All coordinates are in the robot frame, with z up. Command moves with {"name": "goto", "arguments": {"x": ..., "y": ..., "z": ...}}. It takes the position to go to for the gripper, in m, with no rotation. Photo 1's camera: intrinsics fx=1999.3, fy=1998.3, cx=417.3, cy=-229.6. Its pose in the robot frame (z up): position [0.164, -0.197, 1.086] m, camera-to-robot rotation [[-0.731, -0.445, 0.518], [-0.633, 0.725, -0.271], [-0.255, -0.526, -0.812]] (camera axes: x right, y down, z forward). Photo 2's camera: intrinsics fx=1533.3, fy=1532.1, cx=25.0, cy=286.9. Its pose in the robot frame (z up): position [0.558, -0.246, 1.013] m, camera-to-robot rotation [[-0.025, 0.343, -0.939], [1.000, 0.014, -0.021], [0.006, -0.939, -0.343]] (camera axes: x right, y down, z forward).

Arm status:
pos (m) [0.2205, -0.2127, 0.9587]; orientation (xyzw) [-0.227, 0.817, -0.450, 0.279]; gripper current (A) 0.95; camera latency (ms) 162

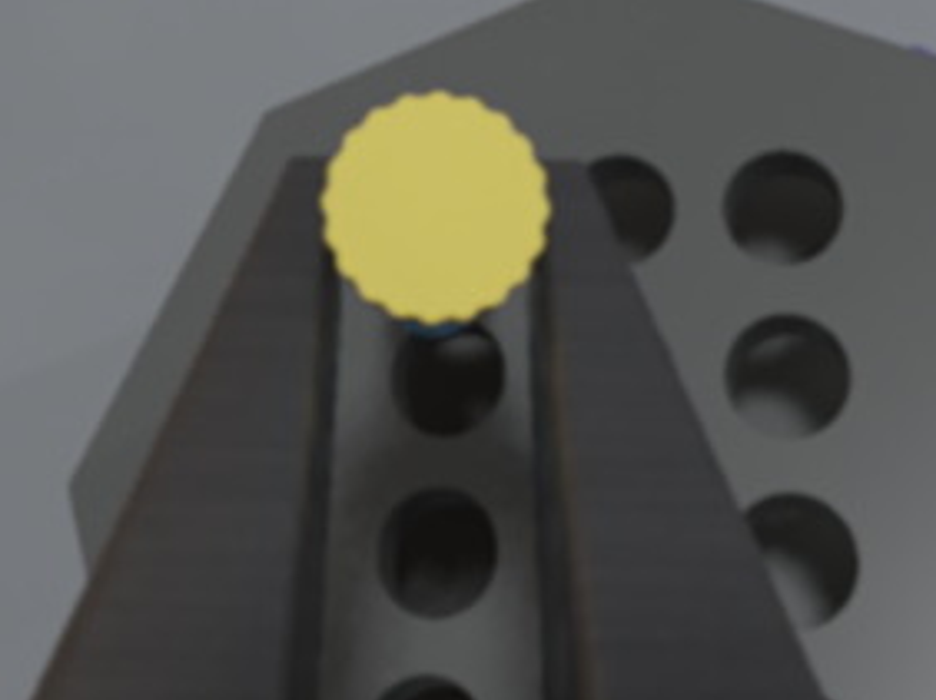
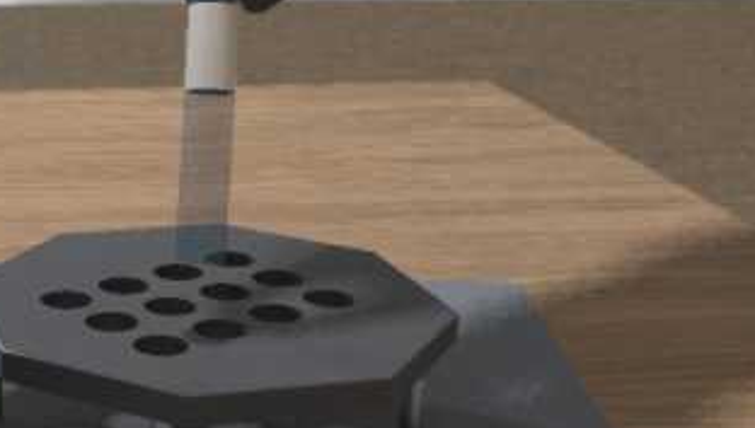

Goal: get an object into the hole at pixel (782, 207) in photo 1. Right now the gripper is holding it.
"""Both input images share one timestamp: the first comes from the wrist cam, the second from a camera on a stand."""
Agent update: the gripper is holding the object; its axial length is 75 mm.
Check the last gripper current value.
0.95 A
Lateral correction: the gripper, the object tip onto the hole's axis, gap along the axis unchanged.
{"name": "goto", "arguments": {"x": 0.2024, "y": -0.2415, "z": 0.9587}}
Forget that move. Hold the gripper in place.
{"name": "goto", "arguments": {"x": 0.2205, "y": -0.2127, "z": 0.9587}}
